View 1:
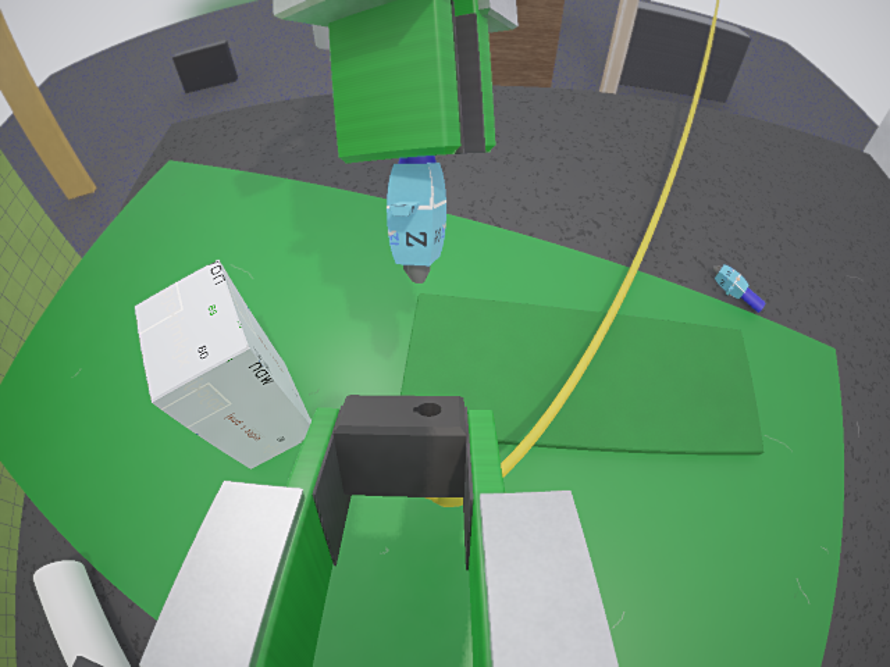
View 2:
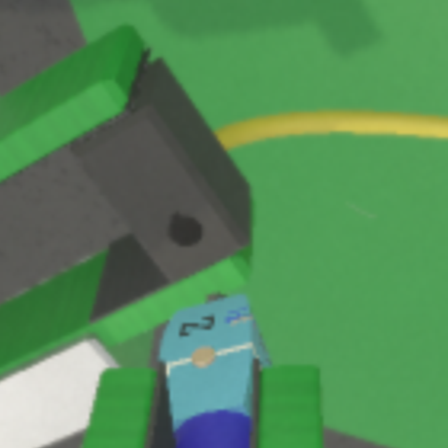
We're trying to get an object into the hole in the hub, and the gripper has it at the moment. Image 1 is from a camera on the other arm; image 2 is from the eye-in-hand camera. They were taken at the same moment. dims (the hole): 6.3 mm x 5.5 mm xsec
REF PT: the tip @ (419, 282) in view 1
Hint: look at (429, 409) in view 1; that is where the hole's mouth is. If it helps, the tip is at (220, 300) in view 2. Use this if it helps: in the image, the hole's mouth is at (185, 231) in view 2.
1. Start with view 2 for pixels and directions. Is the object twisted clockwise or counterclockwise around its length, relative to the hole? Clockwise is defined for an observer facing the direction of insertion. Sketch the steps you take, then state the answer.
Across its tip, its midline runs from (212, 302) to (228, 298)
Matched to the hole, that would run from (213, 304) to (227, 297)
So it's rolled about 14° clockwise
Answer: Clockwise

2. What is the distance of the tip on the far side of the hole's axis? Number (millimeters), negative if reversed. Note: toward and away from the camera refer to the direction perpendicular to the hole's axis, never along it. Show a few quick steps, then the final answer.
View 2: tip at (220, 300), hole at (185, 231)
View 1: tip at (419, 282), hole at (429, 409)
Let g be the gap along the axis, d the offset away from view 2's camera, and s the offset to the right in view 2
s ≈ 5.5 mm
In view 2 it looks 8.3 mm out along the axis: 0.53 g + 0.85 d - 0.03 s = 8.3
In view 1 it looks 26.6 mm out along the axis: 0.83 g - 0.35 d + 0.44 s = 26.6
Solving: g = 26.4 mm, d = -6.5 mm
Answer: -6.5

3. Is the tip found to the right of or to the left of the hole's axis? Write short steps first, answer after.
Tip at (220, 300), hole at (185, 231)
Gap along the axis ≈ 26.3 mm
Pushed straight in, it lands at (225, 196)
Its miss has a component of 36.8 px right
Scale that way ≈ 6.64 px/mm
Offset = 36.8 / 6.64 = 5.5 mm
Answer: Right
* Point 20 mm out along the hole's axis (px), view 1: (427, 325)
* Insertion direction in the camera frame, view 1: [0.00, 0.91, 0.41]
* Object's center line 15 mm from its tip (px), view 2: (218, 376)
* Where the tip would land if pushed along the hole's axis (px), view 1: (421, 389)
